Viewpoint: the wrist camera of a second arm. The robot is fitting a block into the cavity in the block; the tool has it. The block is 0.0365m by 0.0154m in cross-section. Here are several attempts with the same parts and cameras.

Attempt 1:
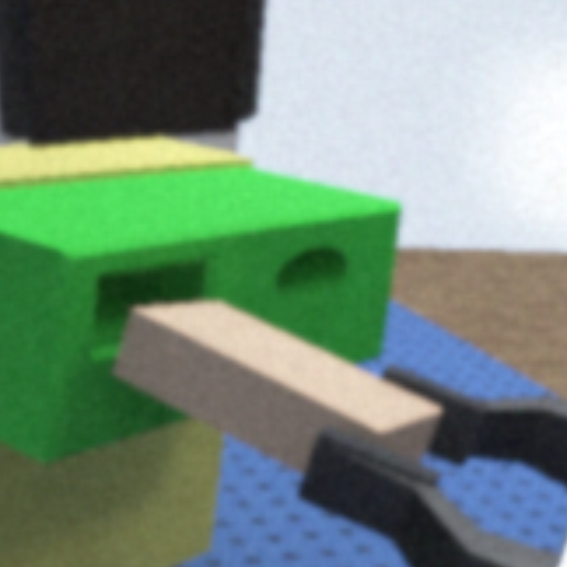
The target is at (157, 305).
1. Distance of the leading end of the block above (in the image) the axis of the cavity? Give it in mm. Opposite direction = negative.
-6

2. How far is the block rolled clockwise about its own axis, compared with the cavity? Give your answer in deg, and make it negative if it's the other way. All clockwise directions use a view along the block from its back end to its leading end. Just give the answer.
8

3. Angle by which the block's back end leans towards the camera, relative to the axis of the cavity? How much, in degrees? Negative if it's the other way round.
-10

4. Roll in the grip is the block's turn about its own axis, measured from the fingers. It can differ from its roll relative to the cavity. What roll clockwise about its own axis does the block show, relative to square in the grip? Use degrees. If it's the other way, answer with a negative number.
7

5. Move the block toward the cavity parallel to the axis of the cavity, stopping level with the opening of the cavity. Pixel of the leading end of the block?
(154, 331)

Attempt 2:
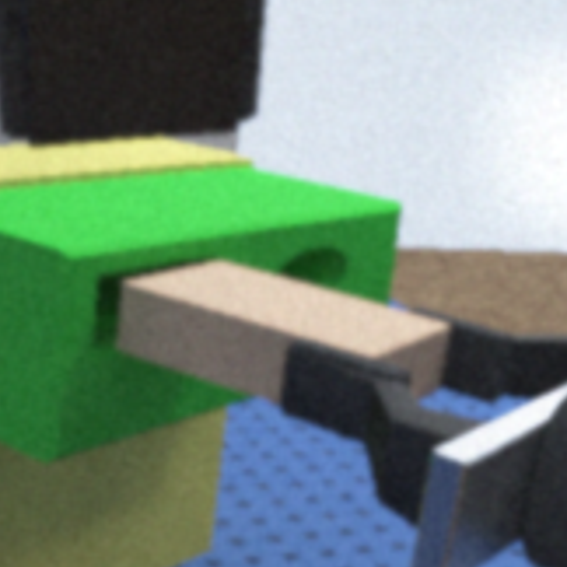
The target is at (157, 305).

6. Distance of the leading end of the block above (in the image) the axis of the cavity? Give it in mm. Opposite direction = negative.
1

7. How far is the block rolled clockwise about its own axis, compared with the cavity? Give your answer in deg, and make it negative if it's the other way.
0

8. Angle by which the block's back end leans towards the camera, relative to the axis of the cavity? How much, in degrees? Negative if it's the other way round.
-4

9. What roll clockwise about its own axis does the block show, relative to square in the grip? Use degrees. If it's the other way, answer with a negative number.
0

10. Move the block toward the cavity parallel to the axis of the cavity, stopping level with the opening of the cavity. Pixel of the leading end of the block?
(165, 301)

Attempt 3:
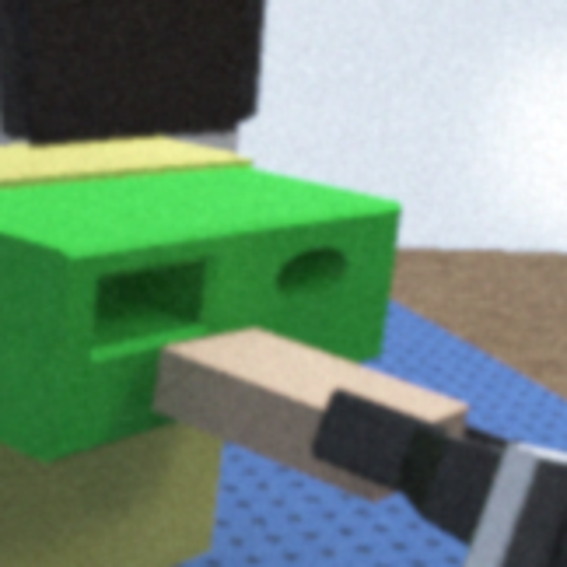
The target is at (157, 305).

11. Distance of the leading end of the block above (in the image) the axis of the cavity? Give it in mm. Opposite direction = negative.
-10

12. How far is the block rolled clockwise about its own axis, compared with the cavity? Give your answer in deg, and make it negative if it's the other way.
3

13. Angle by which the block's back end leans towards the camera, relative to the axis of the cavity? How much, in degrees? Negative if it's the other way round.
-2

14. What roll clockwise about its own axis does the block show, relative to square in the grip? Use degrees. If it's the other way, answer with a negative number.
-16

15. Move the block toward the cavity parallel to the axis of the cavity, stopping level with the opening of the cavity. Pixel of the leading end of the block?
(195, 364)

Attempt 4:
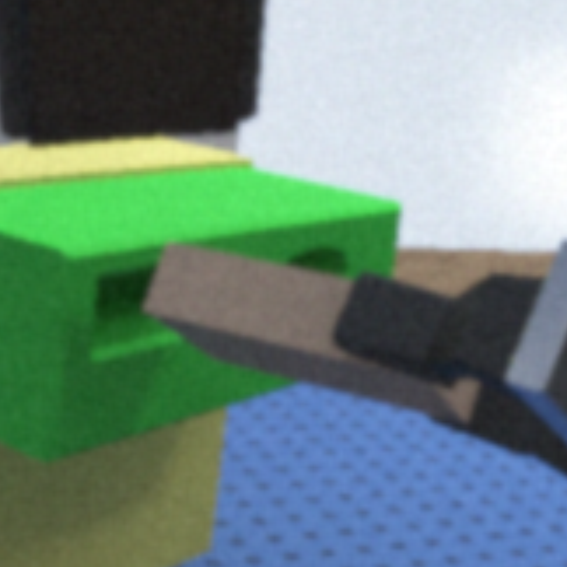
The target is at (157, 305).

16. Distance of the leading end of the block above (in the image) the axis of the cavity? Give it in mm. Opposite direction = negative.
3

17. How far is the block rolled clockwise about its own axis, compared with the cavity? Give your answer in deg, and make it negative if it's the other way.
29

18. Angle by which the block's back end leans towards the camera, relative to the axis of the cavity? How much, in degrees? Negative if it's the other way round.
-9

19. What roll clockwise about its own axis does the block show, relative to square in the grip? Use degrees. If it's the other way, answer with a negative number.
-2

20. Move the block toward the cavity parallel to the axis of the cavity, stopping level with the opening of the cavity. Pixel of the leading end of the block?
(140, 287)

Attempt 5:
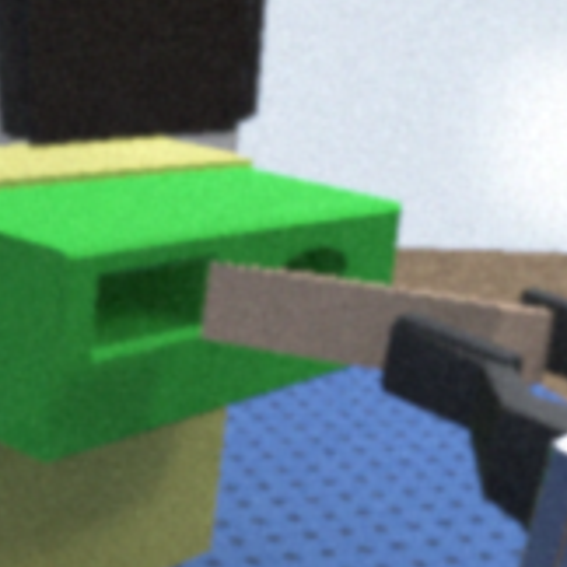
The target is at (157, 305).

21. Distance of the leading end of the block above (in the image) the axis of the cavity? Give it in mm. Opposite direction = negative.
7

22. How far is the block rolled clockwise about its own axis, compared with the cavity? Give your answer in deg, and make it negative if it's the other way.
11

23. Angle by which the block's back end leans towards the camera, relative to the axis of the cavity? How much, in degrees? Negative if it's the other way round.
-5

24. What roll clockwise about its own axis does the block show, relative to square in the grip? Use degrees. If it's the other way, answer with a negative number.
10

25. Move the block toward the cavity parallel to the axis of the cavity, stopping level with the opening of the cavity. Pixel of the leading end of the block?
(161, 276)

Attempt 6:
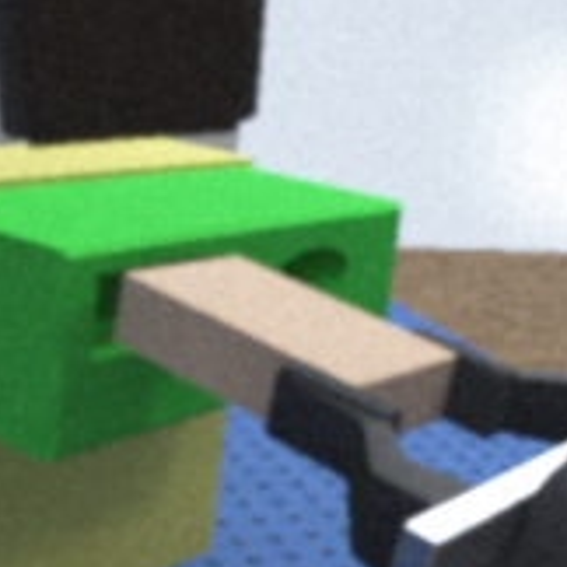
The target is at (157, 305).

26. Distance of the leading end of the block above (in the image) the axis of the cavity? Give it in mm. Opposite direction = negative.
3

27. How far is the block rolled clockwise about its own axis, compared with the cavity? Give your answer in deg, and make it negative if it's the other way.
0

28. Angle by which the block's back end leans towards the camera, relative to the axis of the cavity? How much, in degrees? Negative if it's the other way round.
0

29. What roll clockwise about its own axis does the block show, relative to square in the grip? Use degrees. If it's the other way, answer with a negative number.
0

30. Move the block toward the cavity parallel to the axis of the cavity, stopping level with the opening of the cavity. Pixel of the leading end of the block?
(153, 288)

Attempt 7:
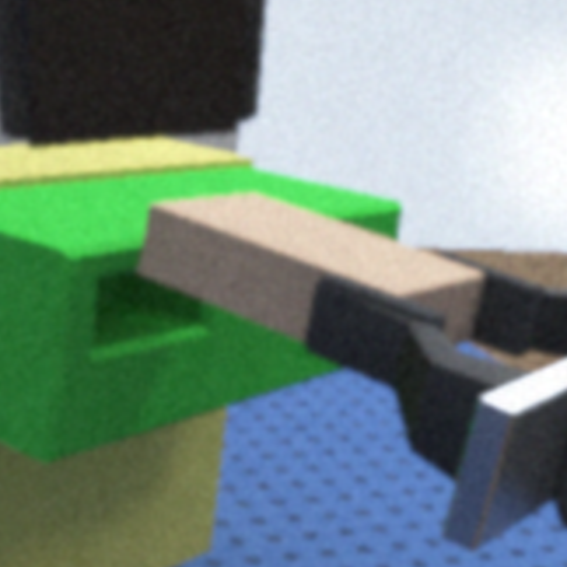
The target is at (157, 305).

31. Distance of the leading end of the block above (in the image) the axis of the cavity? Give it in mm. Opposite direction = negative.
19

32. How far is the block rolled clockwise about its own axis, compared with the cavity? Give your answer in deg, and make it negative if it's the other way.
0

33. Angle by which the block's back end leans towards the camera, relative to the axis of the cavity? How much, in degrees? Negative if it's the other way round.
-1

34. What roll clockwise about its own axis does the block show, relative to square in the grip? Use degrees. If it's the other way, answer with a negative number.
0

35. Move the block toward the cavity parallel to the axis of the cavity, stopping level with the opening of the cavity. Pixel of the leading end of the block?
(170, 223)

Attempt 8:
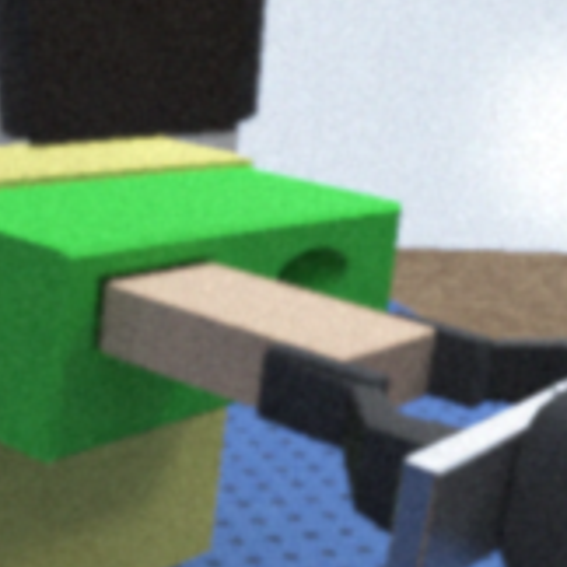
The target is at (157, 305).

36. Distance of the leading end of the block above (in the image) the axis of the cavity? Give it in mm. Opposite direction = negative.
0

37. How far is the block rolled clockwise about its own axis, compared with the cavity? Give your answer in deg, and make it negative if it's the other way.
0

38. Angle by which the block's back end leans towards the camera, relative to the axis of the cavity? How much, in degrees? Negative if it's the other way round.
0

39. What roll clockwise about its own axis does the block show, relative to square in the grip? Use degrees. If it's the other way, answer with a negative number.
0

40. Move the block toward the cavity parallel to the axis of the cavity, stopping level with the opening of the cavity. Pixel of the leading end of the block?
(157, 305)
